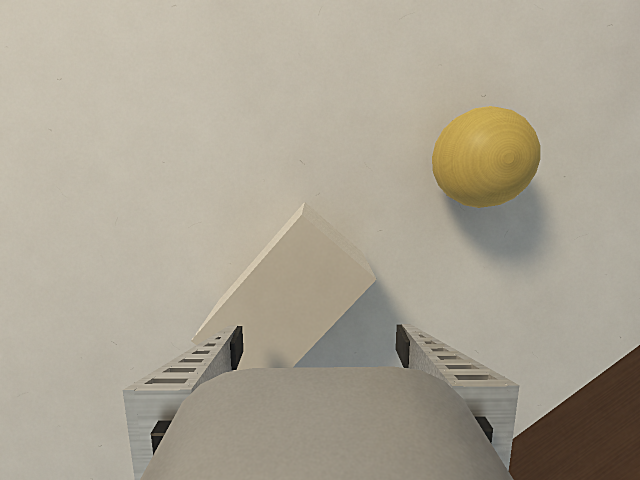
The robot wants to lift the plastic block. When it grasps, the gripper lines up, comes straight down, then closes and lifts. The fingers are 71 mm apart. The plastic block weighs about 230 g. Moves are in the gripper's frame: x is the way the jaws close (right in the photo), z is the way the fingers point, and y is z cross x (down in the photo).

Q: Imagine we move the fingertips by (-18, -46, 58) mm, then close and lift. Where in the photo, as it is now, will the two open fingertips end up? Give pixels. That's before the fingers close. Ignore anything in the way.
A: (227, 220) and (347, 220)

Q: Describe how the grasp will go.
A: It slips out as the fingers close.

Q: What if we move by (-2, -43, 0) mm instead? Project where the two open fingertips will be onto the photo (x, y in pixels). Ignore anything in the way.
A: (233, 249) and (394, 247)

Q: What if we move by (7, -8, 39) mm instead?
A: (267, 291) and (392, 290)

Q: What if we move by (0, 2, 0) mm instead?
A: (243, 342) and (395, 341)

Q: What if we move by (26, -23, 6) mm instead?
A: (299, 286) and (450, 285)

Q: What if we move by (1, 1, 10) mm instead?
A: (249, 329) and (393, 327)

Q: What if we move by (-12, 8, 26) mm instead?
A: (231, 328) and (362, 327)

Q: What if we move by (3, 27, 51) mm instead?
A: (266, 338) and (381, 337)
